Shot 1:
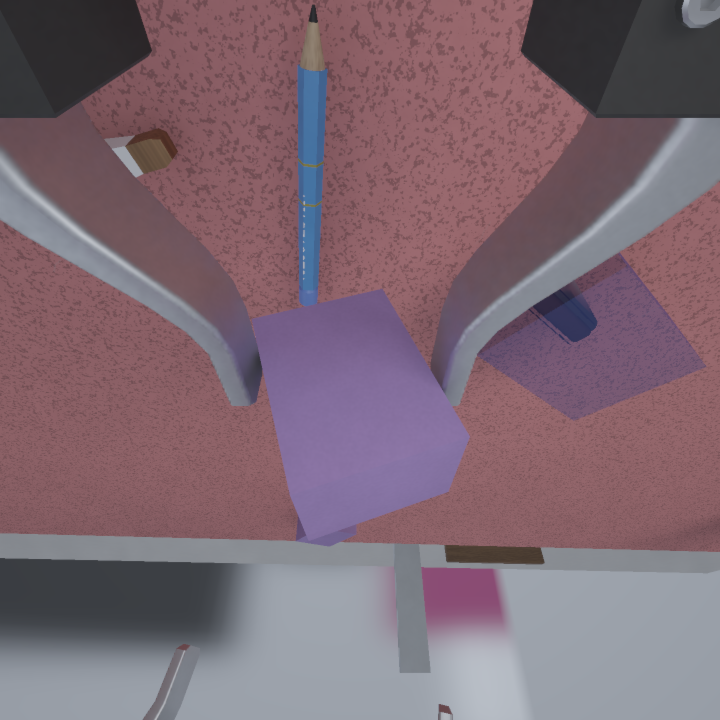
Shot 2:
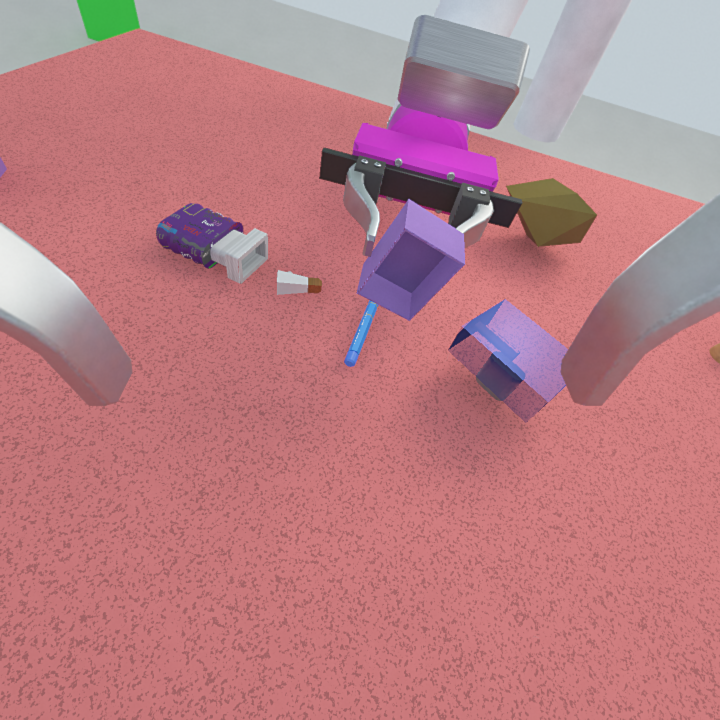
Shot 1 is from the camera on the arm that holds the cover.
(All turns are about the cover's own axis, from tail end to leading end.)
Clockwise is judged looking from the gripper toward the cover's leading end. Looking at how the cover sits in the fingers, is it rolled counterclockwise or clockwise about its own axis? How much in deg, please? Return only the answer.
Counterclockwise, 18°
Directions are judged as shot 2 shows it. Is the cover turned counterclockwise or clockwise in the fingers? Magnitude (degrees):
Clockwise, 18°
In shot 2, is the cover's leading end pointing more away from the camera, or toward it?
Toward
